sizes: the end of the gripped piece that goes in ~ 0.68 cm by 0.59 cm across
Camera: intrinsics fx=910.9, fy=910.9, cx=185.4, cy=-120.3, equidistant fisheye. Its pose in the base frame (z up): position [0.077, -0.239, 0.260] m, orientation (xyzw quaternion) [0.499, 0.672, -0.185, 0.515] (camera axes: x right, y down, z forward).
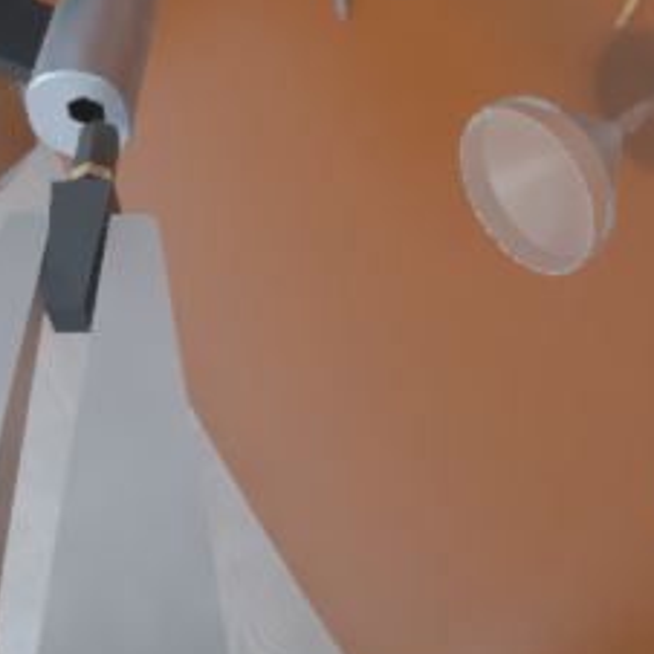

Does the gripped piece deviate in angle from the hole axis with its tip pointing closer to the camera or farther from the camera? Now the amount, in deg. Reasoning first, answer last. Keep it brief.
If it were straight, the gripped piece would be seen about 48° from end-on
It's seen about 44° from end-on
Its tail end leans 48 - 44 = 4° closer to the camera, so its tip points farther from the camera
Answer: 4 degrees farther
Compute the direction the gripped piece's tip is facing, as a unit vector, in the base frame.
[0.06, -0.85, -0.52]
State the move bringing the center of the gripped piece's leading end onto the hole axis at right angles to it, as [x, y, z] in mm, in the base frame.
[-0.9, -1.7, 2.5]
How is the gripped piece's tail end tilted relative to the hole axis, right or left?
Right
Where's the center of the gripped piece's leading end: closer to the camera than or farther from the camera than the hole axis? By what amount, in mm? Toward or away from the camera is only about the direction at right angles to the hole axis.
0.1 mm farther
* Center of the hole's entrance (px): (86, 111)
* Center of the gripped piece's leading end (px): (100, 134)
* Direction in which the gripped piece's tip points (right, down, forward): [0.05, -0.46, 0.89]
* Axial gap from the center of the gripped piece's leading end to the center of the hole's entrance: 4.0 mm
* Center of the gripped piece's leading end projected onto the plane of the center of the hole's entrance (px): (105, 116)
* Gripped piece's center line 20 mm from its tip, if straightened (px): (77, 232)
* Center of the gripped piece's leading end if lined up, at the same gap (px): (81, 128)
